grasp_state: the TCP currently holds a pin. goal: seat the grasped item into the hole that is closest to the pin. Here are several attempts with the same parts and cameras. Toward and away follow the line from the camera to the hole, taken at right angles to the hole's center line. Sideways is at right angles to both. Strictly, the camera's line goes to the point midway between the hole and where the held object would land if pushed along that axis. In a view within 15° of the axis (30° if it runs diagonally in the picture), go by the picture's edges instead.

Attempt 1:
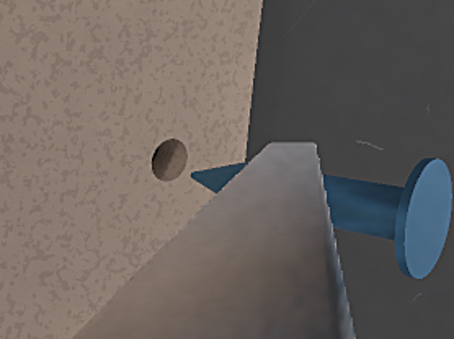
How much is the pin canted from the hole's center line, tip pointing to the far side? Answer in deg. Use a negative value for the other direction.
-7

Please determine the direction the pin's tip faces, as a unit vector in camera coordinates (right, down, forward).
[-0.88, -0.13, 0.45]

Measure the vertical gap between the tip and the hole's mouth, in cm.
1.3

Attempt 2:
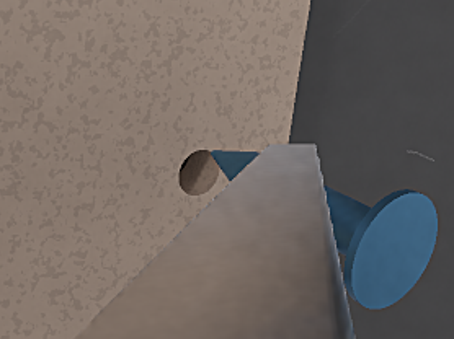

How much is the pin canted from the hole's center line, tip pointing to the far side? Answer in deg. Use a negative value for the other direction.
0

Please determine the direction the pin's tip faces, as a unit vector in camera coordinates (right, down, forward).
[-0.71, -0.31, 0.63]

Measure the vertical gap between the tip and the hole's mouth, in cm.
0.2

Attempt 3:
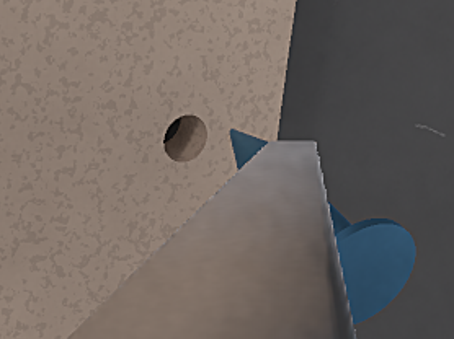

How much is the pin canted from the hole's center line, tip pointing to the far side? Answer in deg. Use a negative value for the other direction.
3

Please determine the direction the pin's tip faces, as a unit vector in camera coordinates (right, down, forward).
[-0.54, -0.47, 0.70]

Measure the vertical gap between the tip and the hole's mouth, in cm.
0.3

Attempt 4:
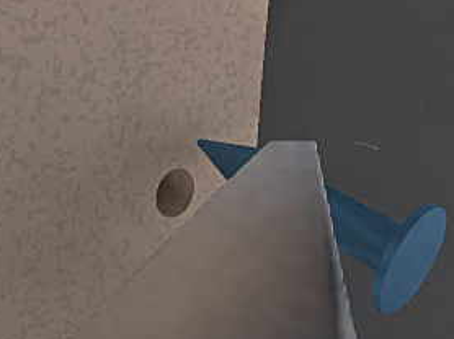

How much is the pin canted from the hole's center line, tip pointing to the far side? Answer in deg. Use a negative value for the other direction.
-4

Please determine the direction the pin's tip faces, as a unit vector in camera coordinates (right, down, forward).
[-0.81, -0.39, 0.44]

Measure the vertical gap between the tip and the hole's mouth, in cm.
0.1

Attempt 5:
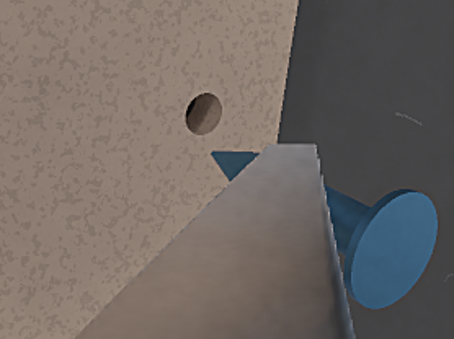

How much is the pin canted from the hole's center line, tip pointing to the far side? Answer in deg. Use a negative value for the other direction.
0

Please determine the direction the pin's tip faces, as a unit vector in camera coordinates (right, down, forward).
[-0.71, -0.30, 0.64]

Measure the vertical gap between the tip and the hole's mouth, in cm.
1.2

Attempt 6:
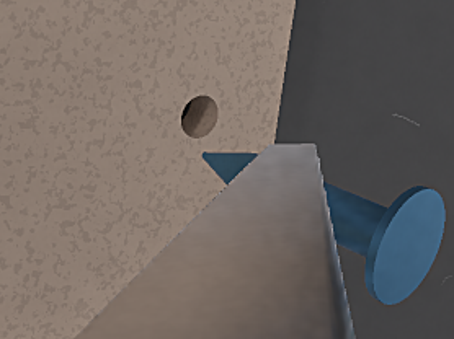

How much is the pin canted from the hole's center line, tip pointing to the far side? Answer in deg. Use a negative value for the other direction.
-5

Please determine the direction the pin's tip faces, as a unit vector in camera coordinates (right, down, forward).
[-0.79, -0.29, 0.55]

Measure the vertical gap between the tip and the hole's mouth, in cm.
1.1

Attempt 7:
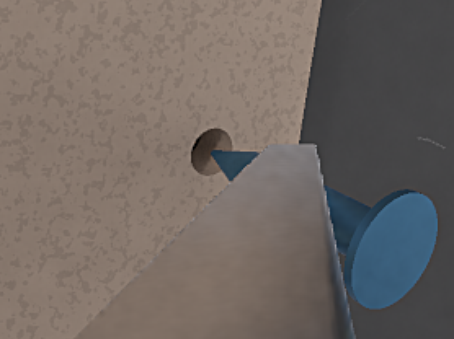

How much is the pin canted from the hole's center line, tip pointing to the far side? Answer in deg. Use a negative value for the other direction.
0

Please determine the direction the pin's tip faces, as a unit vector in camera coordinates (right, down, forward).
[-0.71, -0.31, 0.63]

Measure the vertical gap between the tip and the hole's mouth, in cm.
0.0

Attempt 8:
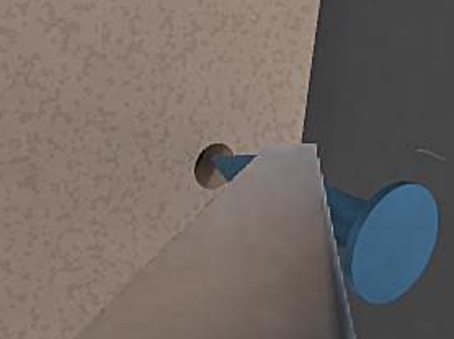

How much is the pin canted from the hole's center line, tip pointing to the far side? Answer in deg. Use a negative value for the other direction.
0

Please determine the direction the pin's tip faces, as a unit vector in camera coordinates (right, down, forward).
[-0.71, -0.26, 0.65]

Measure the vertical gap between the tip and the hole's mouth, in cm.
0.2
